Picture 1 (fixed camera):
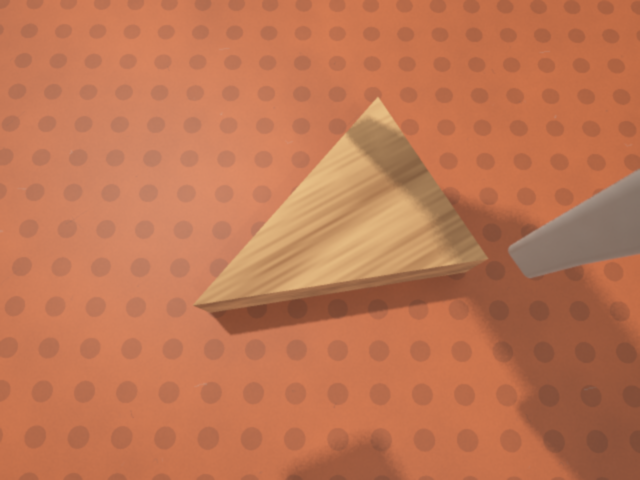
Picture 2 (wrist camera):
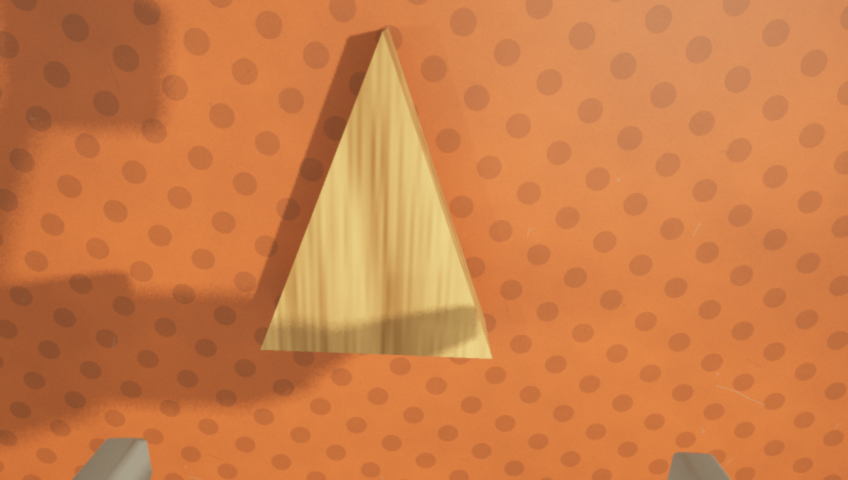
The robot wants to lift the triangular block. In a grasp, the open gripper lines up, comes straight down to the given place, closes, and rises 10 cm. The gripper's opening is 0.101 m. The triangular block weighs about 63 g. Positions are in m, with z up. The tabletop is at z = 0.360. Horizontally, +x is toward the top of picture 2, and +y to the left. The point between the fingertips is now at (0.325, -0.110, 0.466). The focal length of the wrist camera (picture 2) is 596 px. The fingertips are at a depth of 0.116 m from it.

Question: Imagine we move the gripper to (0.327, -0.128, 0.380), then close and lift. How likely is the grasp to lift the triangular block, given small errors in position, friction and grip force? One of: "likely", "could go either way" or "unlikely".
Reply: unlikely

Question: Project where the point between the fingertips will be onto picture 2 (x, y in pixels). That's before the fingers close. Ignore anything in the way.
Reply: (473, 269)

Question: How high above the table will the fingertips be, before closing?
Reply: 0.020 m

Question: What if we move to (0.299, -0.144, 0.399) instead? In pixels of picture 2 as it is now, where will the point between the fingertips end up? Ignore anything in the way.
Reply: (525, 377)

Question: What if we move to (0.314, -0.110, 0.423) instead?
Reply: (414, 381)

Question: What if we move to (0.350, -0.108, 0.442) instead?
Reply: (403, 294)

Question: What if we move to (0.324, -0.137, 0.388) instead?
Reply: (503, 288)

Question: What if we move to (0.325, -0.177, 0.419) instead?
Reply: (666, 339)

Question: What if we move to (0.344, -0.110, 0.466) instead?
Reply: (409, 381)
